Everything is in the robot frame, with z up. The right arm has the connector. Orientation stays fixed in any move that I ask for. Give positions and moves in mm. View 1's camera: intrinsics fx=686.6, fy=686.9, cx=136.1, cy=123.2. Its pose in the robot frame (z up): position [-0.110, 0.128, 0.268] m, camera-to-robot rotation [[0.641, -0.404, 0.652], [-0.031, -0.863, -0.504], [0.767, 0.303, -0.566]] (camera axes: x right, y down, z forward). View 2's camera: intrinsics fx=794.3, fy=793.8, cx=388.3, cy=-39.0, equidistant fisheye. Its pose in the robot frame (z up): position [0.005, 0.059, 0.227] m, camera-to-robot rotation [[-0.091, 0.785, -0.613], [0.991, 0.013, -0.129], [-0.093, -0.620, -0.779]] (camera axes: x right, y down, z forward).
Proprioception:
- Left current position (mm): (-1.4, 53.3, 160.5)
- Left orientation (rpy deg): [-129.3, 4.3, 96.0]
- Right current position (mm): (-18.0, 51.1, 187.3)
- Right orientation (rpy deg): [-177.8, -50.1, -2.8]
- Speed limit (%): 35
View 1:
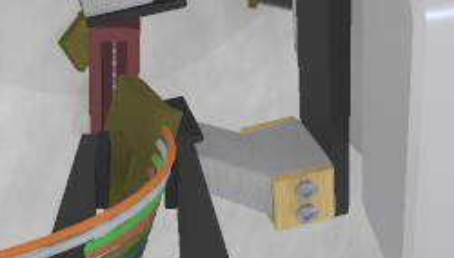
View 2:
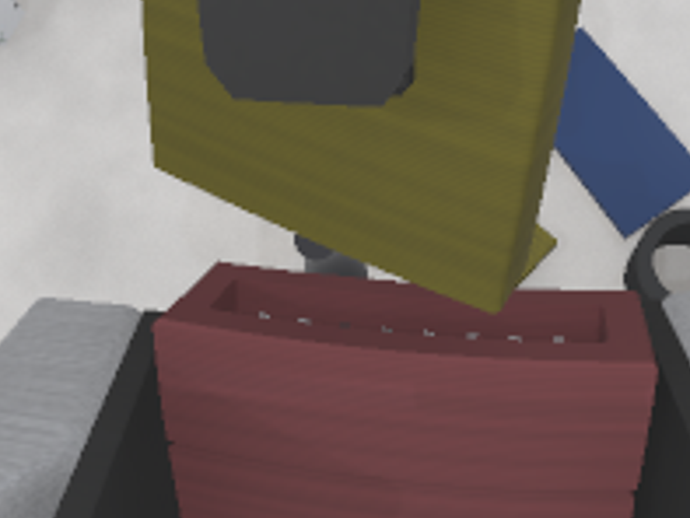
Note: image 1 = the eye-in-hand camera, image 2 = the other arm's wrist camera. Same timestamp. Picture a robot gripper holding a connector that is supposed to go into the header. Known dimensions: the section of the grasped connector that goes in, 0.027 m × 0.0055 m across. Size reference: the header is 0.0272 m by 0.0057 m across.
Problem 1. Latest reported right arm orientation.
[-177.8, -50.1, -2.8]

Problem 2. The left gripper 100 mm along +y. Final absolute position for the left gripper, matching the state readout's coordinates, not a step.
(-1.4, 153.3, 160.5)

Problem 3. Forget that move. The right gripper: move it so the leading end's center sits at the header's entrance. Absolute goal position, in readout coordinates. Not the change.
(-12.8, 56.7, 182.9)
